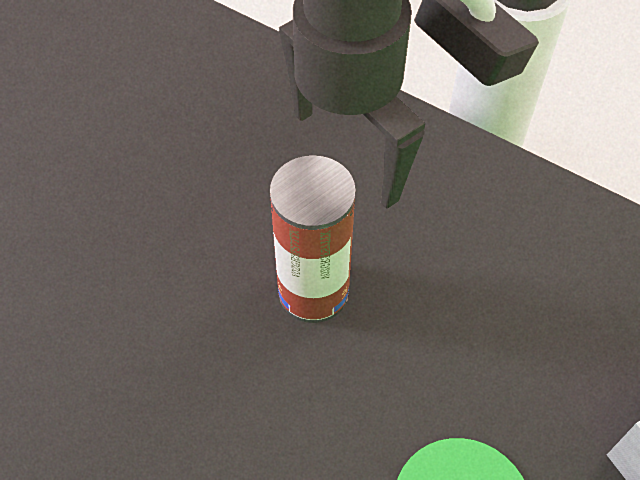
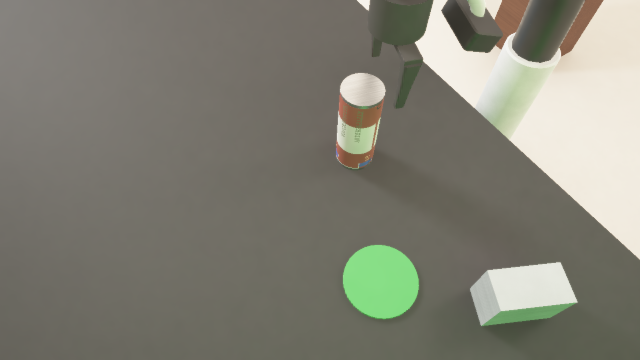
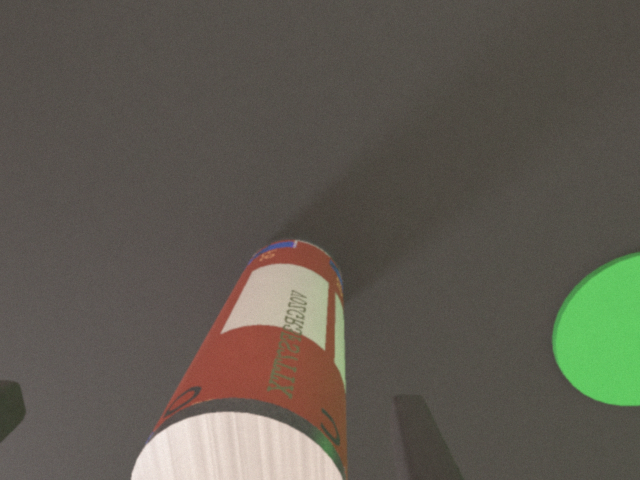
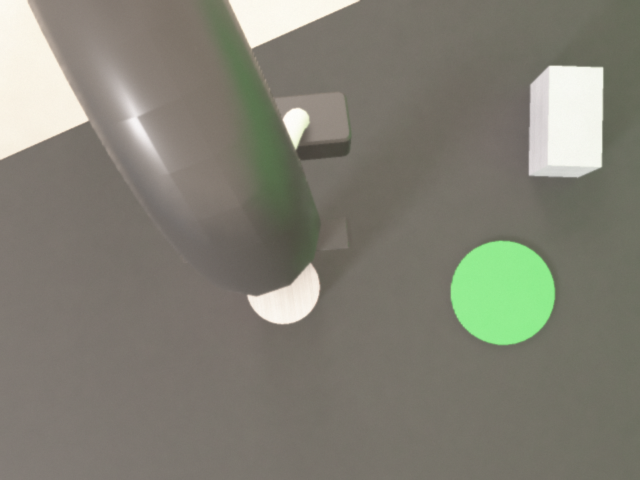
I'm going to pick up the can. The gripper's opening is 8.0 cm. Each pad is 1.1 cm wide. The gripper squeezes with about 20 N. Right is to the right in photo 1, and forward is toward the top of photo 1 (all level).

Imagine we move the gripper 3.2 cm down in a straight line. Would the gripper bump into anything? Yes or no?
No
